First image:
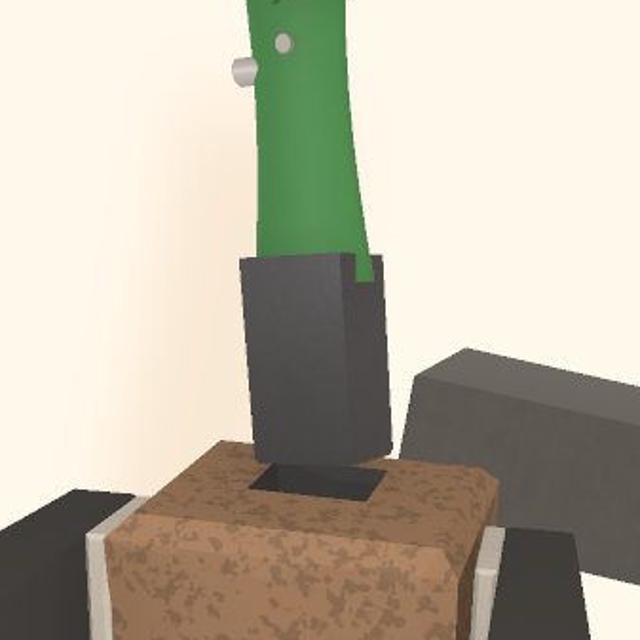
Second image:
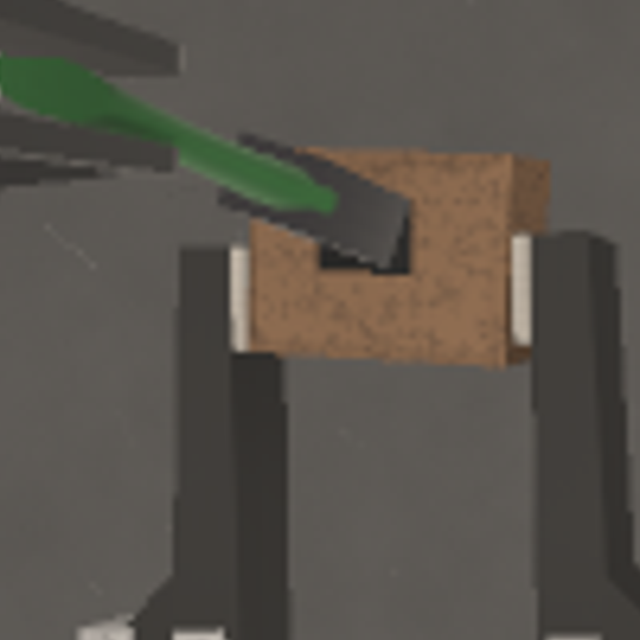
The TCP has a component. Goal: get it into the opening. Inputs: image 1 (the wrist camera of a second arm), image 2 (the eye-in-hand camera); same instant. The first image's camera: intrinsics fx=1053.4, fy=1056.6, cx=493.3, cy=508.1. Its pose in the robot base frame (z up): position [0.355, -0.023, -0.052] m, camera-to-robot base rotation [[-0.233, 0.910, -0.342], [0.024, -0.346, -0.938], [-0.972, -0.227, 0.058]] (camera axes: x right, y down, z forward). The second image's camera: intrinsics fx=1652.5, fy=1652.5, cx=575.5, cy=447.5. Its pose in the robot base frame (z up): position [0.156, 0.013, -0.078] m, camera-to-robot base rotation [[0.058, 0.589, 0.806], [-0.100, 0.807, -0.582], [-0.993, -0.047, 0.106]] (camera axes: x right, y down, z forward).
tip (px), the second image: (360, 220)
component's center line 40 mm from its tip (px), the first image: (301, 92)
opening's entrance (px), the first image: (319, 479)
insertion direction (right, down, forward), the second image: [0.24, -0.13, 0.96]
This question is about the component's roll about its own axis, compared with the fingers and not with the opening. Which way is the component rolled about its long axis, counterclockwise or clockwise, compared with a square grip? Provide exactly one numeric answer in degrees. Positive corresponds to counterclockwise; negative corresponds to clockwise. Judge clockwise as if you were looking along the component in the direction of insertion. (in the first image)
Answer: -14.3
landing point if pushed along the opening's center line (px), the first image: (325, 473)
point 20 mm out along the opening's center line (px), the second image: (304, 235)
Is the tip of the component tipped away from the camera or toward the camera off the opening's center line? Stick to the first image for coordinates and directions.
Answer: toward
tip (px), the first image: (325, 459)
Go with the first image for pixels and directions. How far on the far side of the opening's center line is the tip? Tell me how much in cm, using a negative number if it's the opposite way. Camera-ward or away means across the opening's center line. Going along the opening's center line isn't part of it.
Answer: +0.18
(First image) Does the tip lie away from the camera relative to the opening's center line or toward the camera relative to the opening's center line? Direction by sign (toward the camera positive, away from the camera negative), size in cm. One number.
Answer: -0.18
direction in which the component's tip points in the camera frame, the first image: [0.03, 0.98, 0.19]
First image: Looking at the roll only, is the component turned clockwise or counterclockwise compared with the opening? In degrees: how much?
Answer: clockwise, 14.7°
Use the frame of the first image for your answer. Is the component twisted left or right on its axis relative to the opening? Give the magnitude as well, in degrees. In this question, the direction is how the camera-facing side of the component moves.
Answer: left, 14.7°
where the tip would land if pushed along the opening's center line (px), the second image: (365, 220)
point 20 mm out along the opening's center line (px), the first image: (318, 305)
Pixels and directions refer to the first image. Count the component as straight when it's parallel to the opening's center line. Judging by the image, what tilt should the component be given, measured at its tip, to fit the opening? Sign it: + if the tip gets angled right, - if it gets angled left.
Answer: -3.3°
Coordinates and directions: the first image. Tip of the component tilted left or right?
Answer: Right
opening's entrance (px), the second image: (364, 235)
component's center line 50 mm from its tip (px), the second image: (136, 123)
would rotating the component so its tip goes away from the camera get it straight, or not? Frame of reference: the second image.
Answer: yes
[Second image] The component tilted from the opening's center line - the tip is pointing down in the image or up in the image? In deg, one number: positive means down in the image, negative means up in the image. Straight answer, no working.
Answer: +11.1
